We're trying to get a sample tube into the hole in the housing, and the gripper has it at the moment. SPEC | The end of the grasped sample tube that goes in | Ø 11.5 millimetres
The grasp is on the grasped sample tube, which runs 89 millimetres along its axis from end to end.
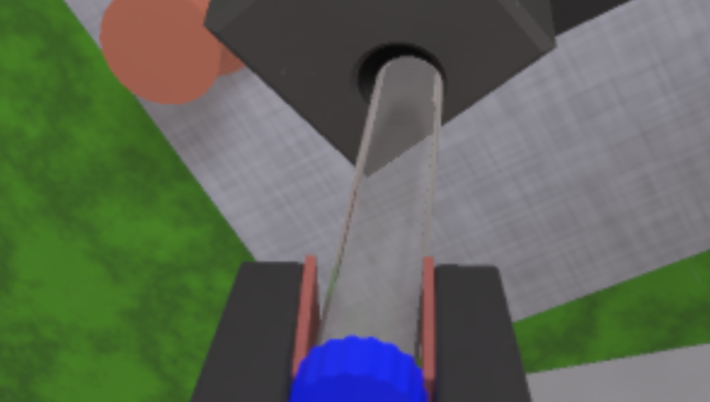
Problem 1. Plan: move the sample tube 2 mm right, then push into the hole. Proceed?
No. That move goes the wrong way. Swing the sample tube's tail end 3 deg right and 11 deg to the far side, pivoting on its leading end. Move the sample tube 2 mm left. Then slide it straight in.
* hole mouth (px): (398, 85)
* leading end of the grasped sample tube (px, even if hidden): (409, 88)
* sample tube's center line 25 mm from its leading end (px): (398, 153)
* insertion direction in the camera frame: [0.02, -0.73, 0.68]
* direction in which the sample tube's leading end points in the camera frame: [0.07, -0.59, 0.81]
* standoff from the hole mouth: 1 mm
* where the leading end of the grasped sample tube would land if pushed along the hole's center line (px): (409, 83)
